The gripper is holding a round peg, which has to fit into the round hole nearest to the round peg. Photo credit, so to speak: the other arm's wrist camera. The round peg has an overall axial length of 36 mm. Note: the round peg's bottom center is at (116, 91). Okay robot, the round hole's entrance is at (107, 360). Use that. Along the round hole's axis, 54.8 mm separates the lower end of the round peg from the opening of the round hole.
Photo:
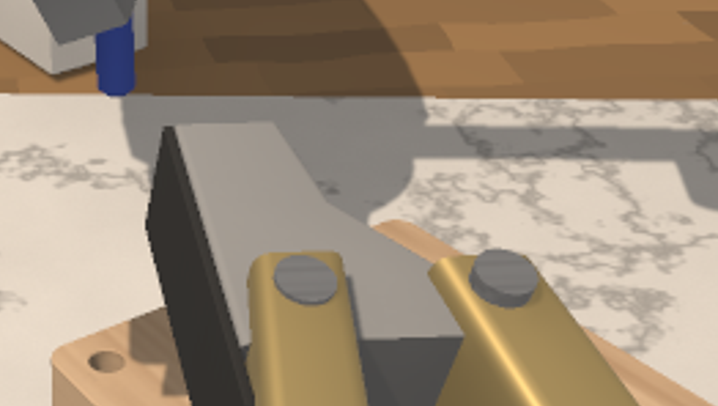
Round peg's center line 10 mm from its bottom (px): (114, 38)
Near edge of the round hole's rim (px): (107, 372)
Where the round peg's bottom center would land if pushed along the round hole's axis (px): (117, 355)
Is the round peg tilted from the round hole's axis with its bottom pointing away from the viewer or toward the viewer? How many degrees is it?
0 degrees
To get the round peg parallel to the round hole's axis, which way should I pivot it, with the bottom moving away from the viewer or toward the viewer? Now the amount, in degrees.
0 degrees
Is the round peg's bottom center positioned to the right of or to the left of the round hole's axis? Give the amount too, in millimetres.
Right, 2.0 mm
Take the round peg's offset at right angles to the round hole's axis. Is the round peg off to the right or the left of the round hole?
It's off to the right.
